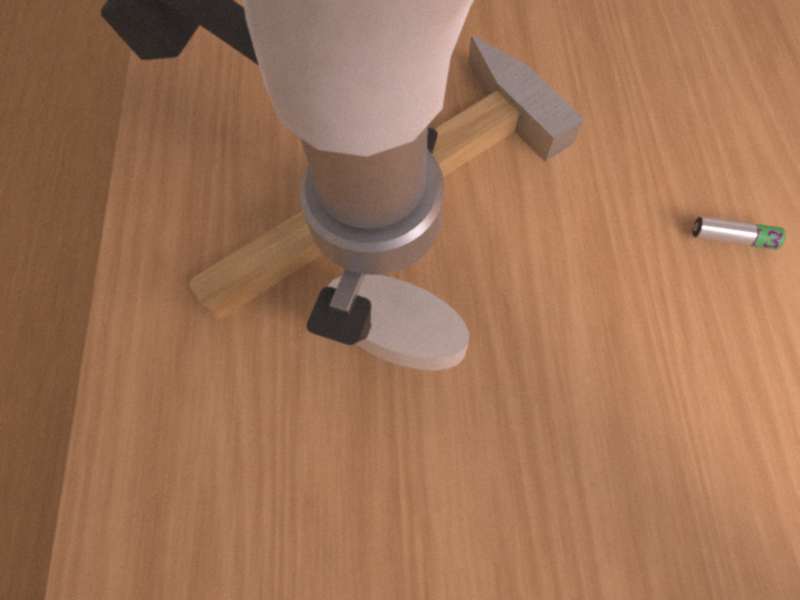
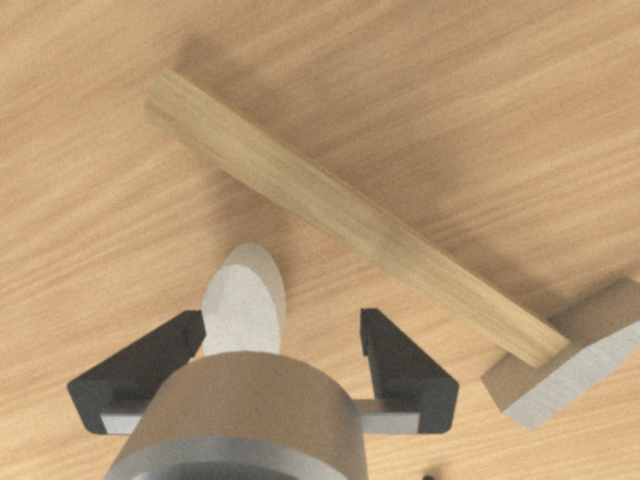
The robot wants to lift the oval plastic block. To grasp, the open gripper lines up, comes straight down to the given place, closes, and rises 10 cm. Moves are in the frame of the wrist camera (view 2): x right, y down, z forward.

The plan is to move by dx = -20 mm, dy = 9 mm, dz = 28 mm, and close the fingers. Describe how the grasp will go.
It's held firmly, and lifts cleanly.

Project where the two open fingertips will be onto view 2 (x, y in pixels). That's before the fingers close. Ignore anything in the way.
(188, 324) and (317, 322)

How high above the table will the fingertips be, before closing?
13 mm
